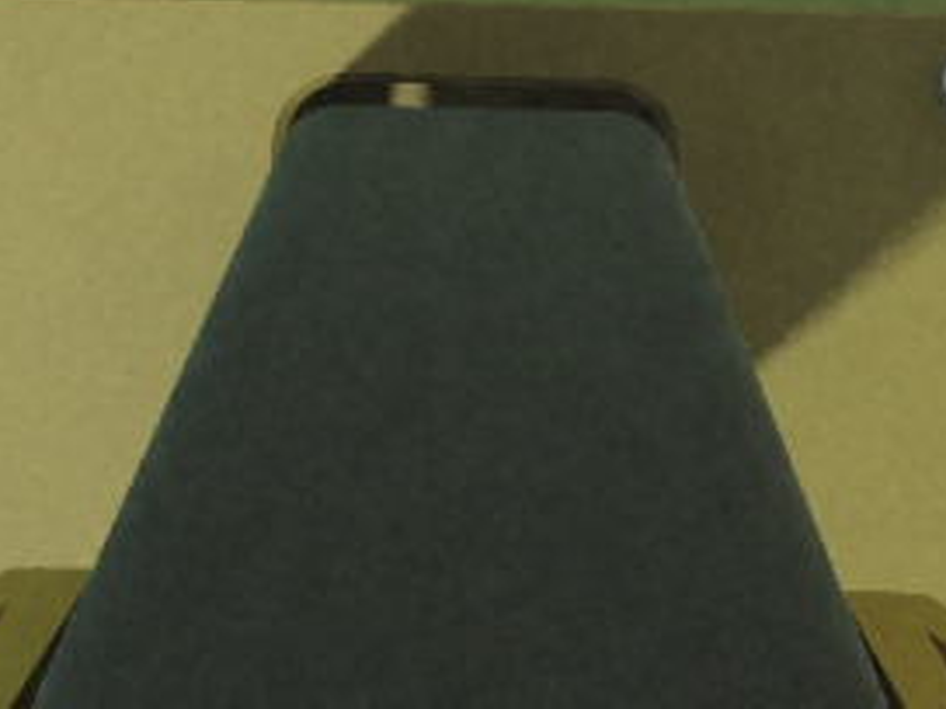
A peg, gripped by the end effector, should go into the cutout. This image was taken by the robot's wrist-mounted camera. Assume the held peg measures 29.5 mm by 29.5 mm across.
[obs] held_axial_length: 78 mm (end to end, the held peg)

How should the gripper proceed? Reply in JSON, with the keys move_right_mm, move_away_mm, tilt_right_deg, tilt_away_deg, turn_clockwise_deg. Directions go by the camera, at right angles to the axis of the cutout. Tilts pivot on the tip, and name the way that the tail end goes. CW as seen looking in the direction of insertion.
{"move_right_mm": 0.0, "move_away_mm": -0.1, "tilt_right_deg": 0, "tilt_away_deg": 0, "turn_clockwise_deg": 0}
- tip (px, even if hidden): (472, 300)
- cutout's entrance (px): (472, 281)
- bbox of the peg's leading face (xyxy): [288, 115, 656, 486]
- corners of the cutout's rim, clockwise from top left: (285, 83), (669, 92), (661, 480), (275, 469)
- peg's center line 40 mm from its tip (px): (465, 615)
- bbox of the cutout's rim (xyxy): [275, 83, 669, 480]
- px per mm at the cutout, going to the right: 12.9
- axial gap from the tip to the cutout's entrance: 3.5 mm
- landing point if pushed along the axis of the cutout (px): (472, 282)
